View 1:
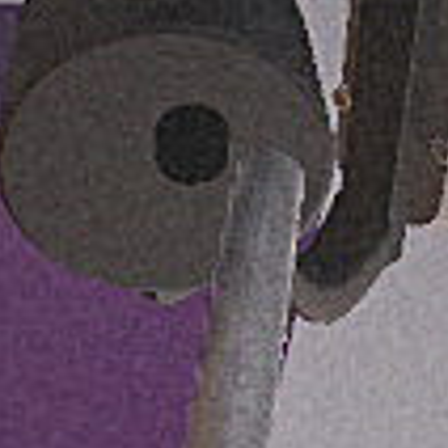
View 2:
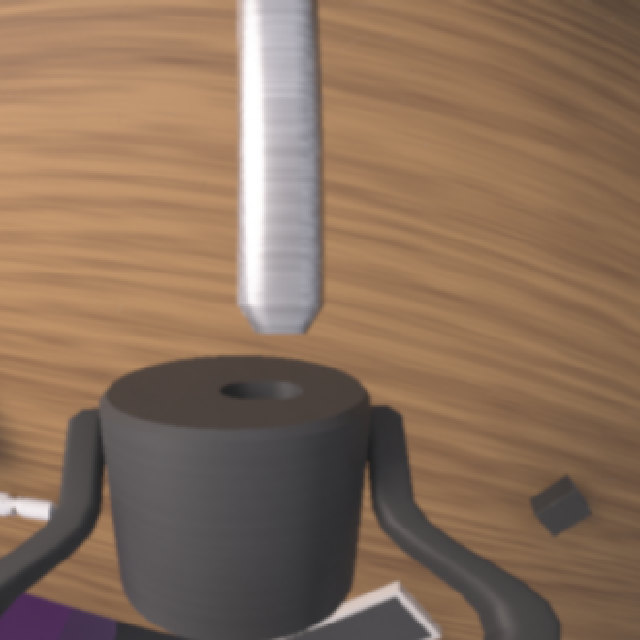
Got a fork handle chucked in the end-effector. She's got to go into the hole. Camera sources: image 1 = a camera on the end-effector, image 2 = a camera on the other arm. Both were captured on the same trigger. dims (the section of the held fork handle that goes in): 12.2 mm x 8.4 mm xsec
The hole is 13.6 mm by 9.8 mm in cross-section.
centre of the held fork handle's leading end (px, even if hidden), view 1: x=269, y=174
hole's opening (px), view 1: x=191, y=145
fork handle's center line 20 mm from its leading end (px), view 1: x=255, y=261
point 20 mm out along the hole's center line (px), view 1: x=197, y=226
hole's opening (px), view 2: x=261, y=389
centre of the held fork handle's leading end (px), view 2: x=281, y=332
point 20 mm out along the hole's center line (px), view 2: x=261, y=266
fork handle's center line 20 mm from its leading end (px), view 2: x=280, y=194
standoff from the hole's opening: 11 mm
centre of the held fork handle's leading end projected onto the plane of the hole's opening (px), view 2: x=280, y=407
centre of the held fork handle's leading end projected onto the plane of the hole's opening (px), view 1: x=262, y=131
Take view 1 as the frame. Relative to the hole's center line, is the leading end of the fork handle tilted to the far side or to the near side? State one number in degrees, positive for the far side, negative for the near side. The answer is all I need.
1
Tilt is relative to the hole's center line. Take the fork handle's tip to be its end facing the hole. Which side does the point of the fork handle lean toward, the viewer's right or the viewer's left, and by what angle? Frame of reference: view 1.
The viewer's right, 9°
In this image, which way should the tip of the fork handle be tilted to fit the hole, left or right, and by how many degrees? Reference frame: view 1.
Left, 9 degrees
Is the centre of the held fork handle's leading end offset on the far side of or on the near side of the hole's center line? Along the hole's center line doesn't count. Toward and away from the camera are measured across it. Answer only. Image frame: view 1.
near side
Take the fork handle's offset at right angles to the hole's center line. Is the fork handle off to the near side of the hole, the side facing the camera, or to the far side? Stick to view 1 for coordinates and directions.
near
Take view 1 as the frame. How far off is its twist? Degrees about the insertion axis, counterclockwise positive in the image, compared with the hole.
-4
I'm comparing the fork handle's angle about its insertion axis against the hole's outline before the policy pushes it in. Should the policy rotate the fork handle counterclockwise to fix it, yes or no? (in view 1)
Yes.
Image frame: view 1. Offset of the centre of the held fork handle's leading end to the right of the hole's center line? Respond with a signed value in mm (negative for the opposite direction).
9
